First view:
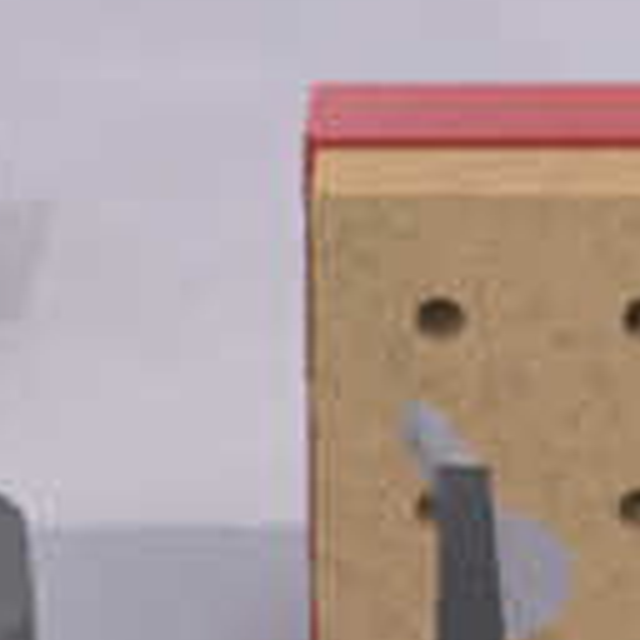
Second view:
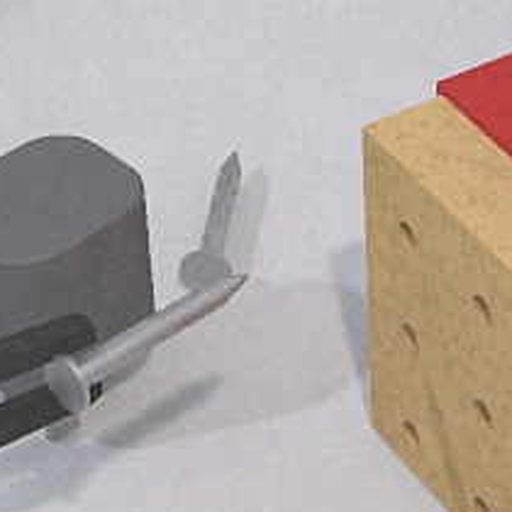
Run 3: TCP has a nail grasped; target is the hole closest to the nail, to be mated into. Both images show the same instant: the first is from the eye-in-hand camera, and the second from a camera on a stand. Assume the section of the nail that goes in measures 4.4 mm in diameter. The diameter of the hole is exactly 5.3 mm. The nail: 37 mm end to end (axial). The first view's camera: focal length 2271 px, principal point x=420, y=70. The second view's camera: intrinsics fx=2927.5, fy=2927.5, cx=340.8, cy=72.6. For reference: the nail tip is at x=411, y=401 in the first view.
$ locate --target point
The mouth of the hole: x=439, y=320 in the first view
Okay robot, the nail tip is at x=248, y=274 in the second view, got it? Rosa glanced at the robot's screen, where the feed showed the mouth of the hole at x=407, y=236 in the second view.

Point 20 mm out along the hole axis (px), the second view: x=298, y=281
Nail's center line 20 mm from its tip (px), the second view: x=150, y=332
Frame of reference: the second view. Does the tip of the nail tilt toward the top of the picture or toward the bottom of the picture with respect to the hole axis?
Up
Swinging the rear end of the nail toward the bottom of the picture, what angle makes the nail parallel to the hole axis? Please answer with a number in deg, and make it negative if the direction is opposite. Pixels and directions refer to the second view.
-7
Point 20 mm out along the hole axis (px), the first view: x=441, y=398
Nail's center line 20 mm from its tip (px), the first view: x=461, y=490
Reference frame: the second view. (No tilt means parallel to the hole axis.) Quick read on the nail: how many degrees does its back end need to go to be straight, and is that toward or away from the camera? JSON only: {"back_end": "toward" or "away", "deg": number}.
{"back_end": "away", "deg": 10}
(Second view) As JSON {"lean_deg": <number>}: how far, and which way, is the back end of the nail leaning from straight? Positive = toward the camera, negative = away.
{"lean_deg": 10}
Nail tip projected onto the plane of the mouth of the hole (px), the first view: x=412, y=294
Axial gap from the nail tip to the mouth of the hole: 27.3 mm
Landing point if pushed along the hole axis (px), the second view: x=397, y=213
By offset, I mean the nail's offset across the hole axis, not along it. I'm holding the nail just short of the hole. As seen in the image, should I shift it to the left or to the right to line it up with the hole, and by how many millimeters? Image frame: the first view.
To the right, 2.8 mm
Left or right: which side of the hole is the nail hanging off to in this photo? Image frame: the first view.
left
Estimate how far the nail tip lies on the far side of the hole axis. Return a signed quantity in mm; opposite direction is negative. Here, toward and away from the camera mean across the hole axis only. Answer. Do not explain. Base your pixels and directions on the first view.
-2.8
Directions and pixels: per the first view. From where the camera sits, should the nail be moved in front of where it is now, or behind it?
behind
